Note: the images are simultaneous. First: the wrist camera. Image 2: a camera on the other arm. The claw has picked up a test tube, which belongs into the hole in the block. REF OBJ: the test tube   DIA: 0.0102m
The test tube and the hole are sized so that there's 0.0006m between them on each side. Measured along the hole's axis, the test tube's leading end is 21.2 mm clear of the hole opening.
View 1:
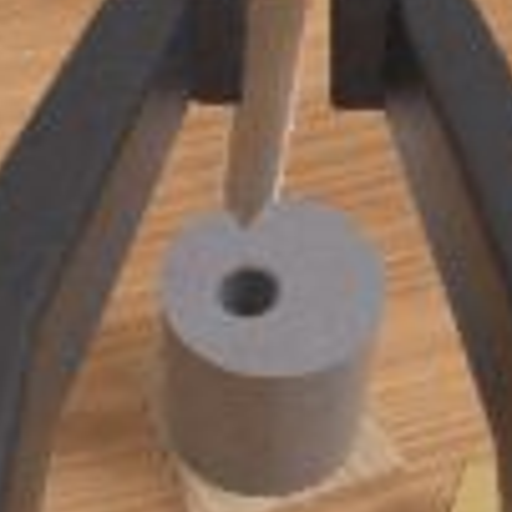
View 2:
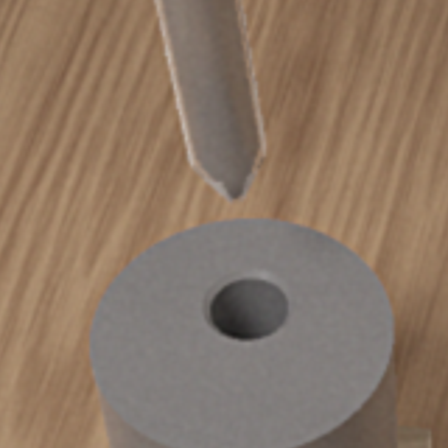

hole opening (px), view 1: (247, 289)
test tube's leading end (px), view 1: (243, 224)
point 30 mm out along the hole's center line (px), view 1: (251, 190)
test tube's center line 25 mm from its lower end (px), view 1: (257, 132)
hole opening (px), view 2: (248, 304)
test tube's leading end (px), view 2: (236, 196)
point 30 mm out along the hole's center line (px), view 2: (231, 158)
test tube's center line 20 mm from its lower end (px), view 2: (217, 96)
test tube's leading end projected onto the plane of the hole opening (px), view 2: (248, 297)
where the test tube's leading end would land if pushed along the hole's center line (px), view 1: (240, 292)
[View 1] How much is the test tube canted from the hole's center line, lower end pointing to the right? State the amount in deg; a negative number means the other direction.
-4
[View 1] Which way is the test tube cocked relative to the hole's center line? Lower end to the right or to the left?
left
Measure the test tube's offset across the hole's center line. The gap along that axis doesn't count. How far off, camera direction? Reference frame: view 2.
1.4 mm too far from the camera.
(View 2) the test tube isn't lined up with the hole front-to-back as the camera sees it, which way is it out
back, away from the camera
